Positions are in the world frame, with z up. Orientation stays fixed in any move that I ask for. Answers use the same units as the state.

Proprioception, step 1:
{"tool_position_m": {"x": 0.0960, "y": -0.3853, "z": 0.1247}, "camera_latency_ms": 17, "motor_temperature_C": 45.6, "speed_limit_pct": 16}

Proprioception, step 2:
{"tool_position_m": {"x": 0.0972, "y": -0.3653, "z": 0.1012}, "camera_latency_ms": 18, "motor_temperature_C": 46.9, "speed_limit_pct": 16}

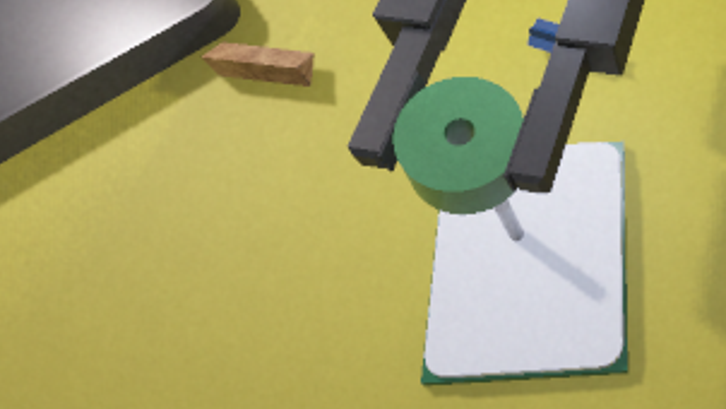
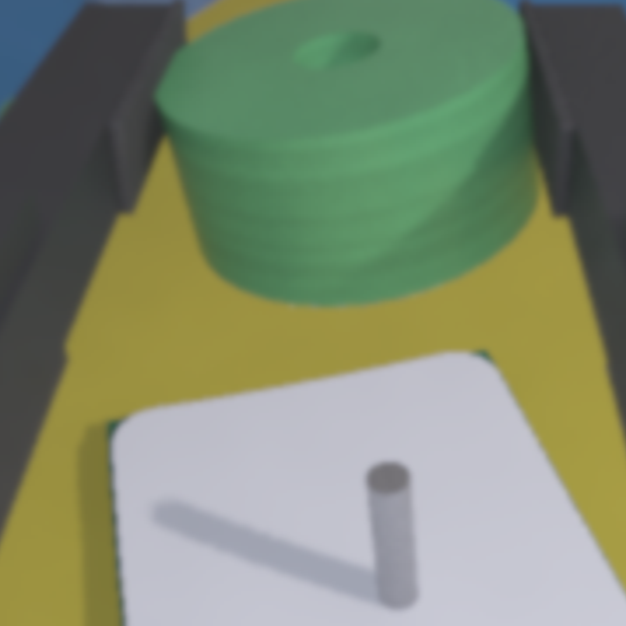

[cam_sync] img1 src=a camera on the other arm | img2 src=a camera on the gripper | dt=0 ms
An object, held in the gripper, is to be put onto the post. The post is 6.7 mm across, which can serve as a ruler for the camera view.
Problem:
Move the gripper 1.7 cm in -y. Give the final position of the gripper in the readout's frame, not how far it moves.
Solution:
{"x": 0.0972, "y": -0.3823, "z": 0.1012}

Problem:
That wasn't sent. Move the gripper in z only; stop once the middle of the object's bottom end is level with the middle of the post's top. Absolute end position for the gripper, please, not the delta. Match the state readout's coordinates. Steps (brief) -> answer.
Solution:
Now at {"x": 0.0972, "y": -0.3653, "z": 0.1012}
Move by {"x": 0.0000, "y": 0.0000, "z": -0.0468}
x: 0.0972 + 0.0000 = 0.0972
y: -0.3653 + 0.0000 = -0.3653
z: 0.1012 - 0.0468 = 0.0544
Answer: {"x": 0.0972, "y": -0.3653, "z": 0.0544}

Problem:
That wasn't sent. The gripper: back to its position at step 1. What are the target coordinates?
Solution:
{"x": 0.0960, "y": -0.3853, "z": 0.1247}
